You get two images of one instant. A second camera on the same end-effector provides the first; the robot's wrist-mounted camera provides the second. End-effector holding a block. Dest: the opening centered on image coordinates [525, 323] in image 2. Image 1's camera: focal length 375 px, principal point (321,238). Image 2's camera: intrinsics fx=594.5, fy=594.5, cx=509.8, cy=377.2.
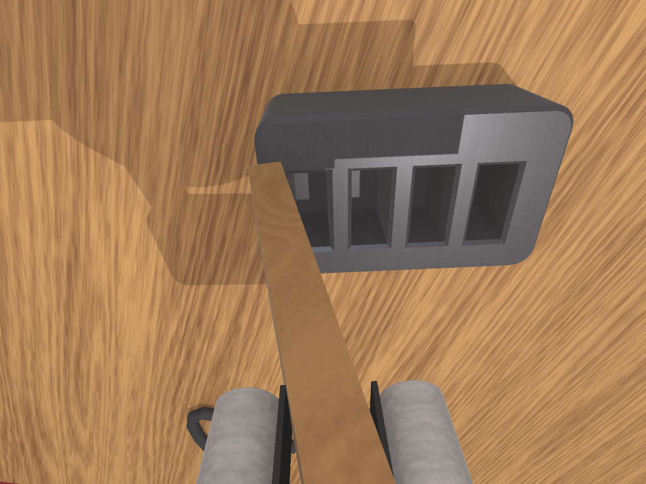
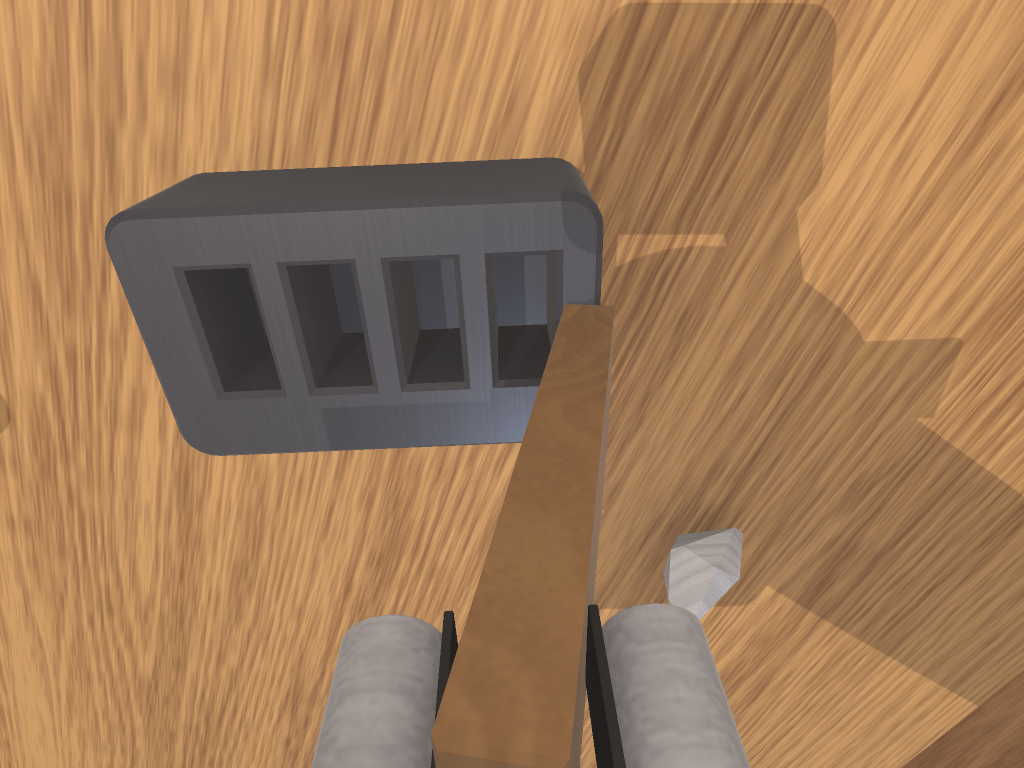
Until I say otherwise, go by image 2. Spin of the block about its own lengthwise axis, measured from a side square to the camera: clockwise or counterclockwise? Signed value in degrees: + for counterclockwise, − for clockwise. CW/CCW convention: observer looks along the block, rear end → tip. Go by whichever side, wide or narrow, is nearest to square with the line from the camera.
7

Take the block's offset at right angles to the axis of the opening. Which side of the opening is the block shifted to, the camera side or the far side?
The far side, 8.8 mm.

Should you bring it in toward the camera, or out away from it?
In toward the camera

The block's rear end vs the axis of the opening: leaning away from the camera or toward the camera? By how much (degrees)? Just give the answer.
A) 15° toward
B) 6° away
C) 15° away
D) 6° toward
D

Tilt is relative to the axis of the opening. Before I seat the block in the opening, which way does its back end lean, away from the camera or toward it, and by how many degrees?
Toward the camera, by 6 degrees.

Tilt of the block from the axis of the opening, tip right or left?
right

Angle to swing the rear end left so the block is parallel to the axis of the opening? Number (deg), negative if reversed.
-11
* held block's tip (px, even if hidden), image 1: (268,200)
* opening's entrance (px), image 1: (310,214)
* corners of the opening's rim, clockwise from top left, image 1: (287,175), (328,173), (330,248), (294,249)
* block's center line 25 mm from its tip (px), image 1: (281,252)
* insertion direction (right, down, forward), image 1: [-0.02, -0.53, 0.84]
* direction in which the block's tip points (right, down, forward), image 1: [-0.23, -0.57, 0.79]
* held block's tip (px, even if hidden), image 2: (588,361)
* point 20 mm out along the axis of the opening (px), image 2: (531,378)
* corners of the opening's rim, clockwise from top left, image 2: (491,259), (556,256), (556,380), (498,383)
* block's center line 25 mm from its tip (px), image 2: (576,432)
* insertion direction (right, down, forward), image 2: [-0.02, -0.51, 0.86]
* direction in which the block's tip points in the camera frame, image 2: [0.19, -0.45, 0.87]
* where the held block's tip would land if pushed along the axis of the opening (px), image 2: (585,353)
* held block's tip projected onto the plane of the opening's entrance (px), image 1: (269,195)

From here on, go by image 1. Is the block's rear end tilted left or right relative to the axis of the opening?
right

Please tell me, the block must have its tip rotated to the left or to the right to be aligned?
To the right.

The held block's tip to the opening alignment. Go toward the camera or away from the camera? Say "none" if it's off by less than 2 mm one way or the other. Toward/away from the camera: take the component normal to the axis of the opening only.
away

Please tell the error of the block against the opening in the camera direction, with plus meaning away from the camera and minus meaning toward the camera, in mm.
-4.8 mm
